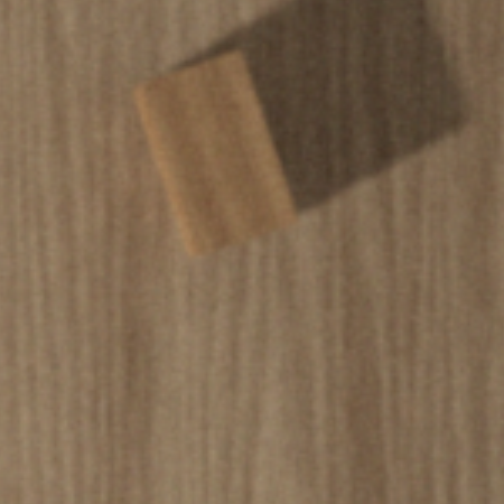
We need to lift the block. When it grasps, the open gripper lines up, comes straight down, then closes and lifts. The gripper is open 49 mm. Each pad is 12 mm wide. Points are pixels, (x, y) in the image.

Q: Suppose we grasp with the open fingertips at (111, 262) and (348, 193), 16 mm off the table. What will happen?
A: It's held firmly, and lifts cleanly.
